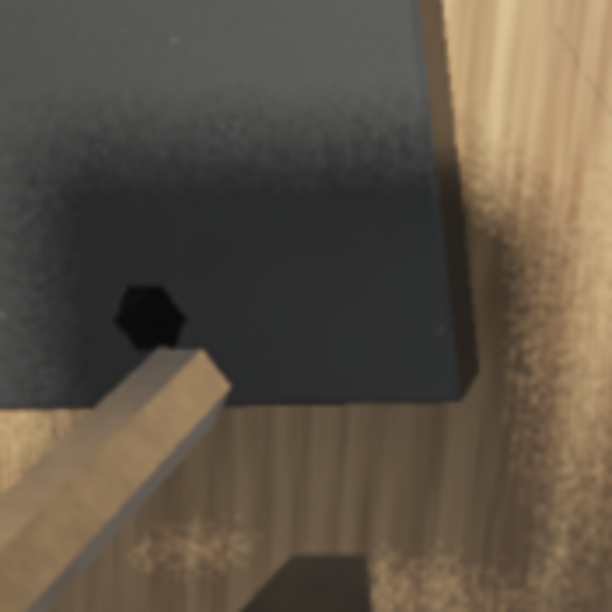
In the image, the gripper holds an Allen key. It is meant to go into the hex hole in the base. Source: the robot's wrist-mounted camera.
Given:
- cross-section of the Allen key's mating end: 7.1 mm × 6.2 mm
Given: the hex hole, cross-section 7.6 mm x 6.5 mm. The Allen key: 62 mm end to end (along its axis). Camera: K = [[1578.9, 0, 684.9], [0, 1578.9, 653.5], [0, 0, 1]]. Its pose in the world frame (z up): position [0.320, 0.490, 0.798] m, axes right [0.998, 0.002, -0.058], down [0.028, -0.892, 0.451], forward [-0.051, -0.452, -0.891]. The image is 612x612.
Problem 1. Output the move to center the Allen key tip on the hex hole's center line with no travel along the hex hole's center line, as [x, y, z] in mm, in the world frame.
[-17.7, -5.0, 0.0]

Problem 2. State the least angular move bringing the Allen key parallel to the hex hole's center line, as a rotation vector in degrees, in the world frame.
[-5, 2, 0]

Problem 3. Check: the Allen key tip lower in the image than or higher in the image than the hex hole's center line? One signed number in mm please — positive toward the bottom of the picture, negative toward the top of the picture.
-4.9

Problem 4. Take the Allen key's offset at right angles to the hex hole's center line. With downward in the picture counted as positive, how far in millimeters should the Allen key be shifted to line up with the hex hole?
+4.9 mm

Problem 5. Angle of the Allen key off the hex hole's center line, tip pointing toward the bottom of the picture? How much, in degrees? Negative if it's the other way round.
-4

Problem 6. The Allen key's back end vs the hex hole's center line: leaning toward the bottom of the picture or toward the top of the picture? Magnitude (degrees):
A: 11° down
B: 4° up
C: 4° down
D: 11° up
C

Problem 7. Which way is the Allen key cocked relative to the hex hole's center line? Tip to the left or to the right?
right

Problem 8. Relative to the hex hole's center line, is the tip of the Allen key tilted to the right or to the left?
right

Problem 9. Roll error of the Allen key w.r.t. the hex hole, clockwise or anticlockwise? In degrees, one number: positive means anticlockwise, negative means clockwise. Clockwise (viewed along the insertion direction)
-1

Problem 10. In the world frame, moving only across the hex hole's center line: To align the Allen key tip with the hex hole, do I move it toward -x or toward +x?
-x

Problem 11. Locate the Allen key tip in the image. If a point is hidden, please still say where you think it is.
(189, 383)

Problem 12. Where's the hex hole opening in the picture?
(149, 319)

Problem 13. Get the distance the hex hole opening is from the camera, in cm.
17.5 cm

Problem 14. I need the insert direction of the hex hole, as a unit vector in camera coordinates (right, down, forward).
[0.06, -0.45, 0.89]

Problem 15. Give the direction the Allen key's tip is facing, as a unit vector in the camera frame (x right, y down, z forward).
[0.10, -0.52, 0.85]

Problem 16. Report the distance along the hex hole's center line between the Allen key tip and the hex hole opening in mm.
37.2 mm

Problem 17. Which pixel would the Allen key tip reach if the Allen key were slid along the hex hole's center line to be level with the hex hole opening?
(314, 273)
